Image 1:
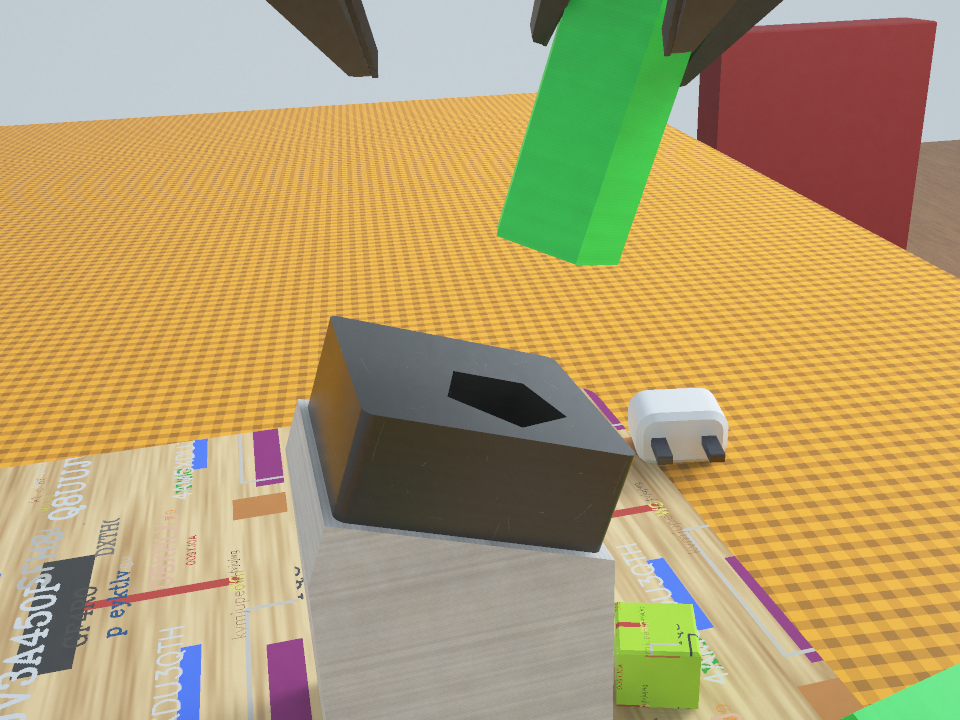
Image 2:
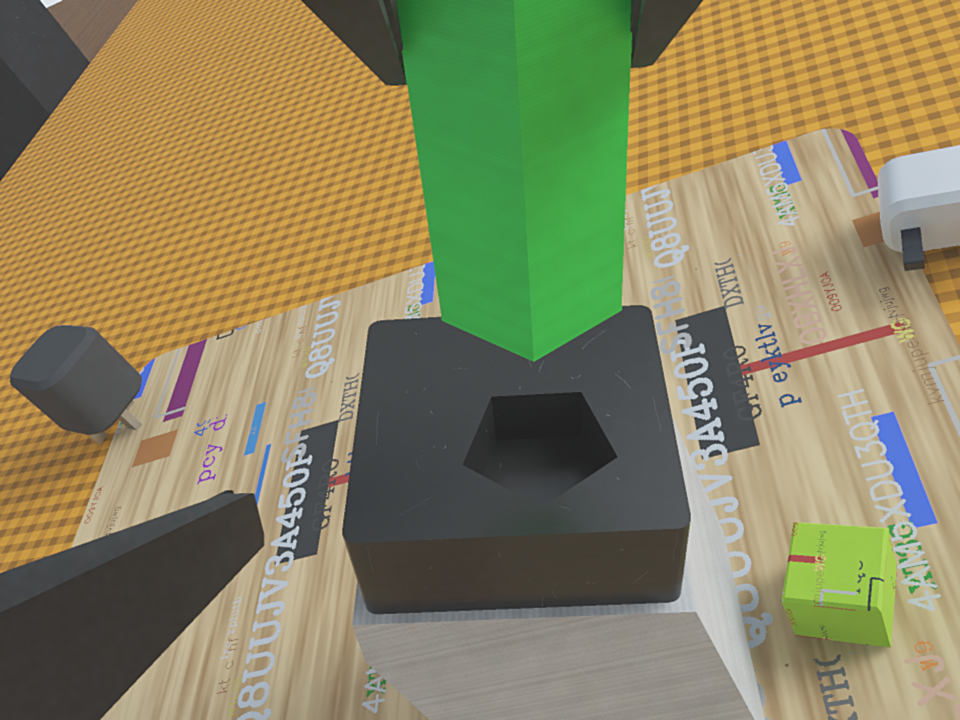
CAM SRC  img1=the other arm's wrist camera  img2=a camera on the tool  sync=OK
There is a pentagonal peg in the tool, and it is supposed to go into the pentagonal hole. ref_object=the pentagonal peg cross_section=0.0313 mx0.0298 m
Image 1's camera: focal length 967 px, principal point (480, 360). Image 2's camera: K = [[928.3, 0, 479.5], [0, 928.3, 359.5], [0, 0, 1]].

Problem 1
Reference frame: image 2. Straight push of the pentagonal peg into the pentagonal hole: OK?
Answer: Yes. It's lined up and straight, so slide it straight in.
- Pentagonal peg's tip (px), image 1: (551, 244)
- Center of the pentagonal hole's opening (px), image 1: (502, 398)
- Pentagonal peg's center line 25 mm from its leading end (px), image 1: (584, 141)
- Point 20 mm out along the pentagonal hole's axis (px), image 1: (526, 324)
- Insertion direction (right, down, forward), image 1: [-0.28, 0.91, 0.30]
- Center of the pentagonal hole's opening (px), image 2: (538, 441)
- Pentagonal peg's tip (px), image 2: (530, 296)
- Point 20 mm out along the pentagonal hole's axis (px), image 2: (534, 375)
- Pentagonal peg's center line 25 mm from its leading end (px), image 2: (523, 177)
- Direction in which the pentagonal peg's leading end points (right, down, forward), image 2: [0.08, 0.71, 0.70]
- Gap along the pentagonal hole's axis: 40.2 mm
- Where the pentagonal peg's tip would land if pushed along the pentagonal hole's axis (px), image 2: (538, 441)
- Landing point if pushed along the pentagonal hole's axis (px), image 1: (502, 398)
